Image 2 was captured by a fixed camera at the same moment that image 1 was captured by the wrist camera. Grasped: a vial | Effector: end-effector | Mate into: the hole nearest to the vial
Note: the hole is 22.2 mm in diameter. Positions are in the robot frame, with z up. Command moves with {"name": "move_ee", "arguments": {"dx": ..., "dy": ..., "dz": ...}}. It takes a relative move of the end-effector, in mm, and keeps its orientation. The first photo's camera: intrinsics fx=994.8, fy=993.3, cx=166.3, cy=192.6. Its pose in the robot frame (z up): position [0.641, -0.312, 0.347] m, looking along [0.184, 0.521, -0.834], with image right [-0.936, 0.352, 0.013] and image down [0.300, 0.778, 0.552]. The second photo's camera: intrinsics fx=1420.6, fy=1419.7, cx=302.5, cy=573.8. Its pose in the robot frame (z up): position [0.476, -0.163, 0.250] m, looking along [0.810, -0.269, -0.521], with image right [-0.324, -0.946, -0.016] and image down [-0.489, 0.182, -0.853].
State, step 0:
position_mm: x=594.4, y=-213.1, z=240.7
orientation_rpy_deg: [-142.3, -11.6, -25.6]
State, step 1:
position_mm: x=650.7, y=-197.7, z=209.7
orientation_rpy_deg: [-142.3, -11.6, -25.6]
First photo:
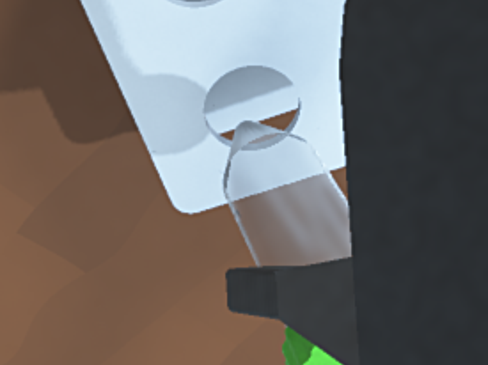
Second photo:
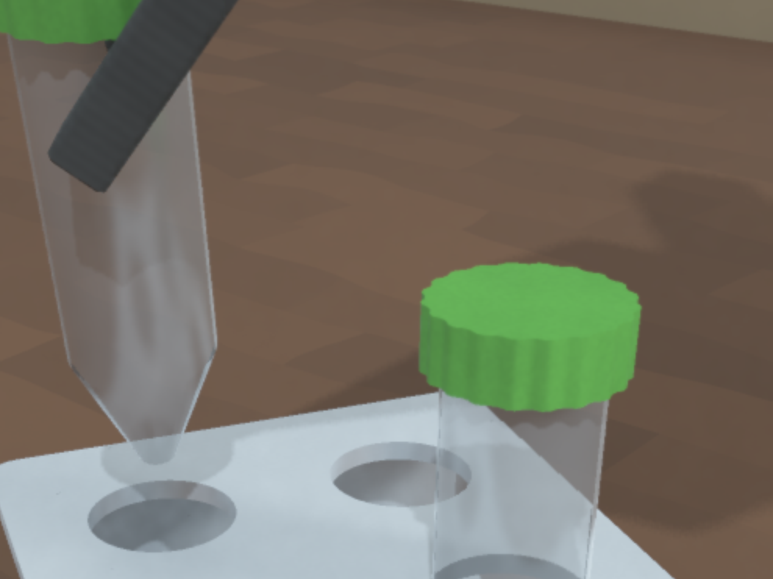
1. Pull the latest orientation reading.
[-142.3, -11.6, -25.6]

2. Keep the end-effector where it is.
{"name": "move_ee", "arguments": {"dx": 0.0, "dy": 0.0, "dz": 0.0}}
